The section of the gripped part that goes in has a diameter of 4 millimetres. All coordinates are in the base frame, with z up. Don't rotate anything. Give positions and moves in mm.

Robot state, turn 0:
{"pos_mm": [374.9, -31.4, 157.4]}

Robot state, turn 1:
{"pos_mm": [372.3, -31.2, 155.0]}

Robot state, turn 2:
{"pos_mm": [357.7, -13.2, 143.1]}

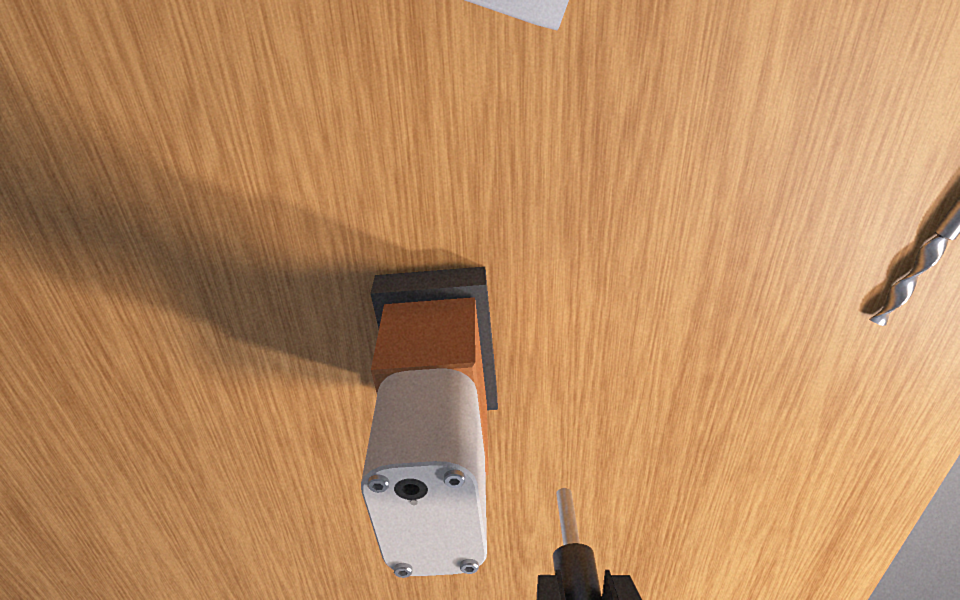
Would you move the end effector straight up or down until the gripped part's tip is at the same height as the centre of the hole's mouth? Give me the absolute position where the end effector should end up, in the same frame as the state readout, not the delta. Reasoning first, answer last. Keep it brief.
Now at [357.7, -13.2, 143.1]
Move by [0.0, 0.0, -0.1]
x: 357.7 + 0.0 = 357.7
y: -13.2 + 0.0 = -13.2
z: 143.1 - 0.1 = 143.0
Answer: [357.7, -13.2, 143.0]
